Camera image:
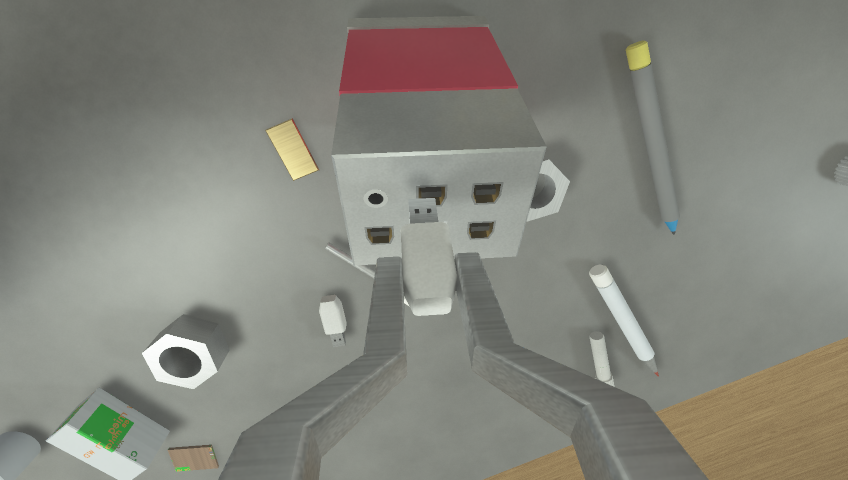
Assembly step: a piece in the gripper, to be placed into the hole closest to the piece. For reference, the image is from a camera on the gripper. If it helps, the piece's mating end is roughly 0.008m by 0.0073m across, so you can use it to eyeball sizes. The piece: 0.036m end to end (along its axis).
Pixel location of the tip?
x=421, y=206
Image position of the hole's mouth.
x=431, y=196
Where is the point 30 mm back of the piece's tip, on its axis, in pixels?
x=430, y=287
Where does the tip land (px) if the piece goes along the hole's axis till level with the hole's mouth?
x=420, y=194
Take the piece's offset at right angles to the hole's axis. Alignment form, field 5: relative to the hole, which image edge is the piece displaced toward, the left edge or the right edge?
Left edge
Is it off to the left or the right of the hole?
left
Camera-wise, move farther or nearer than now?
Farther
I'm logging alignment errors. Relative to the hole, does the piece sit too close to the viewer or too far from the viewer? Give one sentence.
It sits too close to the viewer.
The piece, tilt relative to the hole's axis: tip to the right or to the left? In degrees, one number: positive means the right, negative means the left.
0
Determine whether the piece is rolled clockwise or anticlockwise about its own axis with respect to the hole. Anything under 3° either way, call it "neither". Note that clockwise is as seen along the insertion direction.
neither
